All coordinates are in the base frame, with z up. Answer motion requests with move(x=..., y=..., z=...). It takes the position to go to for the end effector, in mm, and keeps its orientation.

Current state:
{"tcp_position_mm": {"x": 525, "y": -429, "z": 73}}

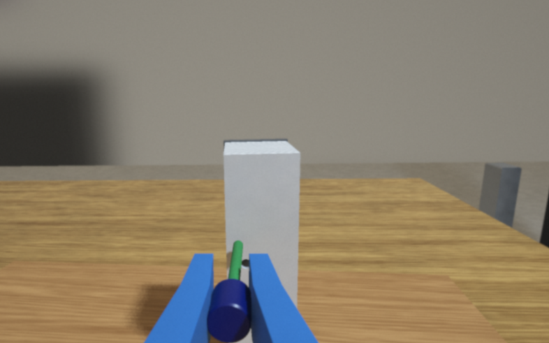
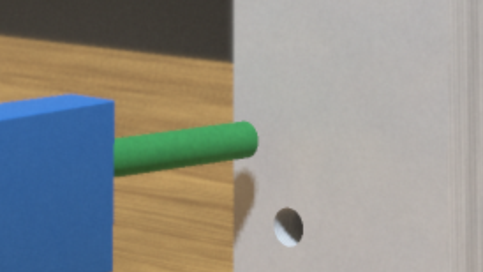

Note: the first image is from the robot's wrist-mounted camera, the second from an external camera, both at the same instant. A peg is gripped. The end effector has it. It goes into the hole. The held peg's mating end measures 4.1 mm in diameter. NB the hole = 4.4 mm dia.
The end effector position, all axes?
{"x": 525, "y": -429, "z": 73}
